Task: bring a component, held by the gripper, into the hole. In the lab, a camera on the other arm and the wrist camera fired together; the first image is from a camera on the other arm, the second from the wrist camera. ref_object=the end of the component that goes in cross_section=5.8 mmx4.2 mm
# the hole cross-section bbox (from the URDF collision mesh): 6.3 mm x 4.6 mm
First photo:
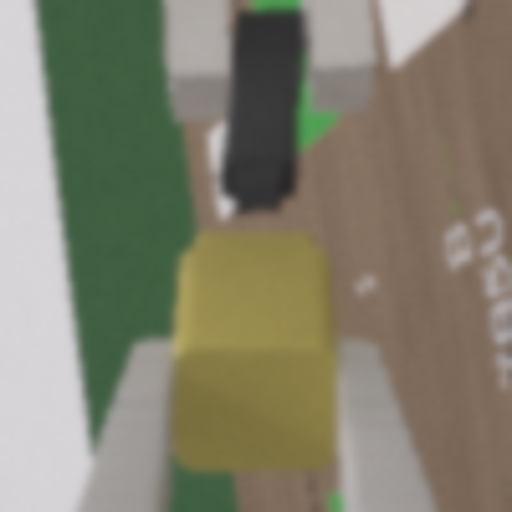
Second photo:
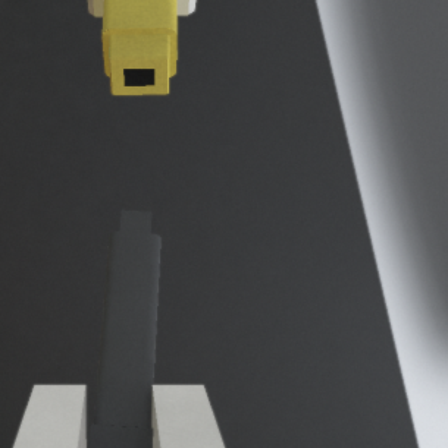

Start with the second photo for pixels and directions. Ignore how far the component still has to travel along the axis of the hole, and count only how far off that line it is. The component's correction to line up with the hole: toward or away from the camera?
Toward

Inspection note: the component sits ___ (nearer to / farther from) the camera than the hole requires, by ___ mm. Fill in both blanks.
Farther from, 5.3 mm

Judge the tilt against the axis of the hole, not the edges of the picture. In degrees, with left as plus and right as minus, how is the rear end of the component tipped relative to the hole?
+2°

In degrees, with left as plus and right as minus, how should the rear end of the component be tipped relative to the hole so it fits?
-2°
